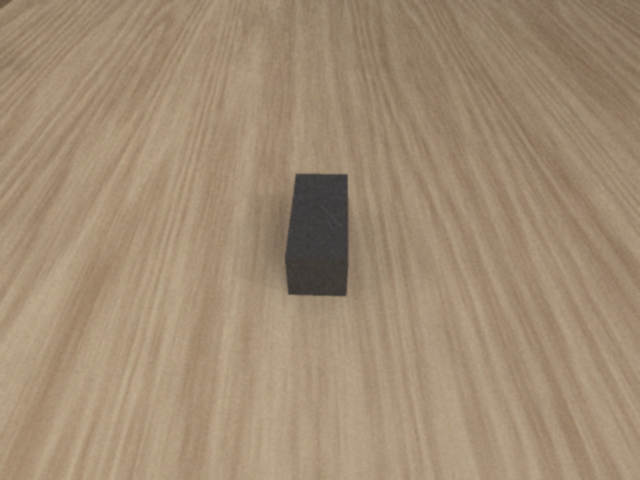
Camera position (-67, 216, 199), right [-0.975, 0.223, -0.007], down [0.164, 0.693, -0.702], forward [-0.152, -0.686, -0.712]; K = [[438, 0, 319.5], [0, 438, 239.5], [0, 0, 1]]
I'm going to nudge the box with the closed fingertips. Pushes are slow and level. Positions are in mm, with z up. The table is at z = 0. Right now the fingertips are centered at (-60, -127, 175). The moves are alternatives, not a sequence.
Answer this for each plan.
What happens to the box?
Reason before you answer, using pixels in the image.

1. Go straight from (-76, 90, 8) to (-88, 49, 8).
Center of mass: (319, 231)
Path: (286, 329) to (292, 266)
Looking along the push, its line passes 15 mm left of the center of mass.
Pushing on the left turns it clockwise.
Answer: It slides, and turns clockwise by about 30° (seen from above).

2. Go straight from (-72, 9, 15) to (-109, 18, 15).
Center of mass: (319, 231)
Path: (256, 217) to (316, 217)
Looking along the push, its line passes 14 mm left of the center of mass.
Pushing on the left turns it clockwise.
Answer: It slides, and turns clockwise by about 40° (seen from above).

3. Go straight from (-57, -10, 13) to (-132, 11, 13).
Center of mass: (319, 231)
Path: (230, 203) to (350, 206)
Looking along the push, its line passes 27 mm left of the center of mass.
Pushing on the left turns it clockwise.
Answer: It slides, and turns clockwise by about 65° (seen from above).

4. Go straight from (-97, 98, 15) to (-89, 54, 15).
Center of mass: (319, 231)
Path: (328, 327) to (296, 264)
Looking along the push, its line passes 22 mm left of the center of mass.
Pushing on the left turns it clockwise.
Answer: It slides, and turns clockwise by about 20° (seen from above).

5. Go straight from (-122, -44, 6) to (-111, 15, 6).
Center of mass: (319, 231)
Path: (315, 168) to (319, 223)
The line of the push goes through the center of mass.
That leaves almost no lever to turn it.
Answer: It slides along with almost no turn.
